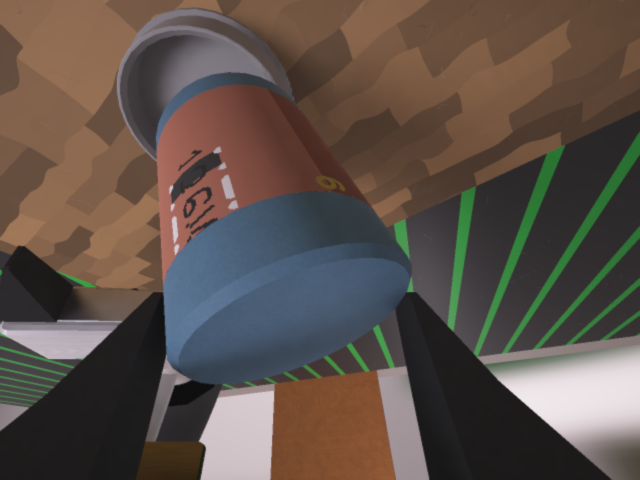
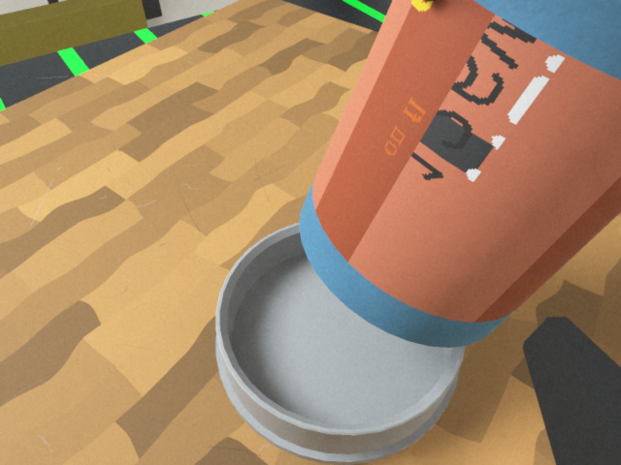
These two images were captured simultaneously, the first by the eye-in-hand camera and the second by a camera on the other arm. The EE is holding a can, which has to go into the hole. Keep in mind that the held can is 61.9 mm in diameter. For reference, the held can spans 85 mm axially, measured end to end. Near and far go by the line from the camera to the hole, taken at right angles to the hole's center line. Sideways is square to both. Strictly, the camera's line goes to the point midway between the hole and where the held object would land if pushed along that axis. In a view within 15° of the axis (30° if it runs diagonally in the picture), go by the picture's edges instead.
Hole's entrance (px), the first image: [209, 125]
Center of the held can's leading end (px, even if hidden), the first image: [238, 150]
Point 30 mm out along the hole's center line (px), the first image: [194, 162]
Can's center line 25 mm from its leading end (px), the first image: [251, 186]
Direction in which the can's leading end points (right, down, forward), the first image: [-0.36, -0.73, 0.58]
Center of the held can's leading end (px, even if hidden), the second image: [400, 254]
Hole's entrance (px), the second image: [340, 306]
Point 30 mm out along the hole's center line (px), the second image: [348, 243]
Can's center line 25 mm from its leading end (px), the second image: [446, 188]
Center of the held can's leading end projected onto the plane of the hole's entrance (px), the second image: [390, 295]
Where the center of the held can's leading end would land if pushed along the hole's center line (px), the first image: [244, 126]

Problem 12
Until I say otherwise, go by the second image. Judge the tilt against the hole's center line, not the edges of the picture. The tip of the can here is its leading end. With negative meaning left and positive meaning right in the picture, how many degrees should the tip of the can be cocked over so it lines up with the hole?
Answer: 17°

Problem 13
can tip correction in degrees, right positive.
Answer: 17

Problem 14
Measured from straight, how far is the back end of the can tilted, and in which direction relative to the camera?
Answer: 9°, away from the camera

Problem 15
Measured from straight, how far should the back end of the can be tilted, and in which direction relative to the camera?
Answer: 9°, toward the camera

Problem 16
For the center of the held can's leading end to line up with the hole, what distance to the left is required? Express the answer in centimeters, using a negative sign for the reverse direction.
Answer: 1.4

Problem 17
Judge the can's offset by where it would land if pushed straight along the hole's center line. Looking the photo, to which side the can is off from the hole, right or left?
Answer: Right

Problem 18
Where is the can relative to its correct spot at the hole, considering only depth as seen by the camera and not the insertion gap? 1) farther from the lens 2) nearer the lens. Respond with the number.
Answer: 1

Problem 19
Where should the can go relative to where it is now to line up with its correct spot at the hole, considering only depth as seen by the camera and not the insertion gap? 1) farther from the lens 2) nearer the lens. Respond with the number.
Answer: 2
